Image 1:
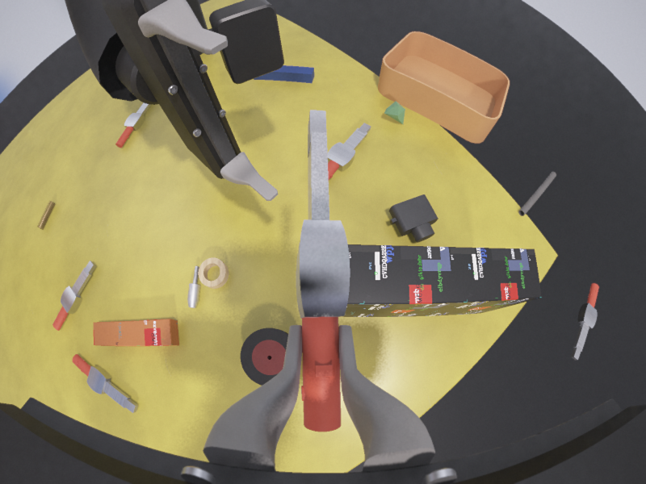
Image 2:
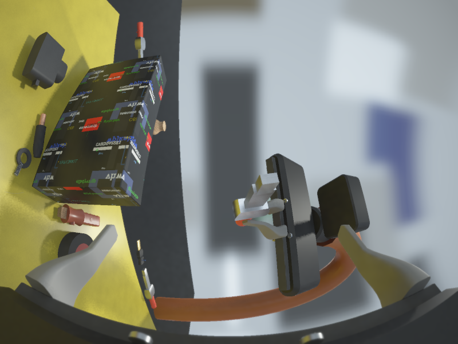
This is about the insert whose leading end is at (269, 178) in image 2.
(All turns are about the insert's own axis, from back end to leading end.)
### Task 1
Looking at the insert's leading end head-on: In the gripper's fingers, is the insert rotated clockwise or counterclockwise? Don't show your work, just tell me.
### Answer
counterclockwise
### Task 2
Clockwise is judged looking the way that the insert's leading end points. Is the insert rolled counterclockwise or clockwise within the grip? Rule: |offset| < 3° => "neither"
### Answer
clockwise
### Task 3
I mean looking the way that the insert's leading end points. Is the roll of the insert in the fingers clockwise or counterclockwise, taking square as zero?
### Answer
clockwise
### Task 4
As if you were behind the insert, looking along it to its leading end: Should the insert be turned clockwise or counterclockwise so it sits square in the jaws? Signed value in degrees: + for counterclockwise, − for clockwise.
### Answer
7.1
